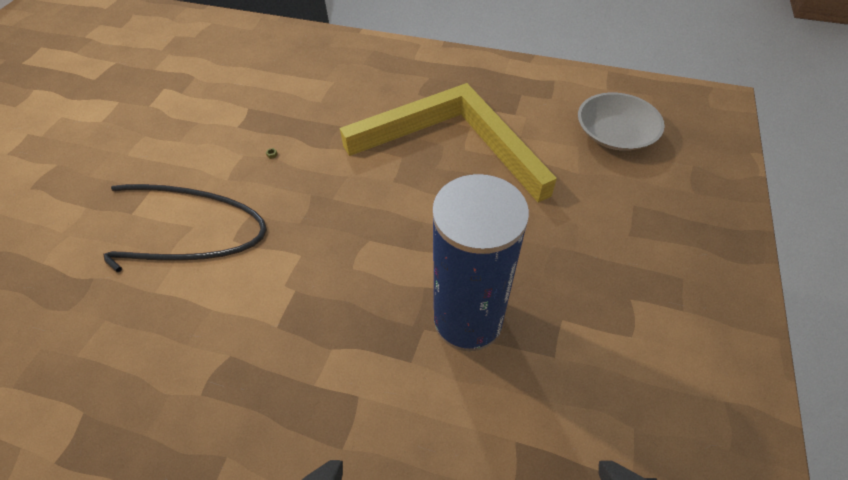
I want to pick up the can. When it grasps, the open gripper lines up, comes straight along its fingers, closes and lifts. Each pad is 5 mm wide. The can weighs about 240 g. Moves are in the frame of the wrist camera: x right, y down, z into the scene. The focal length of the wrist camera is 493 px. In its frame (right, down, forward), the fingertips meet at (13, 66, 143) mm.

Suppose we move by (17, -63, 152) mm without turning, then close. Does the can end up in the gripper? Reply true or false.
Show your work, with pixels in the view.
Open fingertips: (413, 245) and (537, 244)
Their height above the table: 105 mm
Way in: clear.
The fingers overlap it by 34 mm from their tips.
Width at the pads: 51 mm
Once gripped, the pads press on it about 5° from head-on.
Weight: about 240 g
Center of mass: (473, 273)
The pads can hold that.
Answer: true

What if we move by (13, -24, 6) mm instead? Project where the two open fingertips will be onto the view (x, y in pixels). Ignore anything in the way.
(388, 379) and (634, 379)

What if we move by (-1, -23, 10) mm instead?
(344, 377) and (584, 377)

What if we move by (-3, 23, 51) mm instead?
(356, 465) and (544, 465)
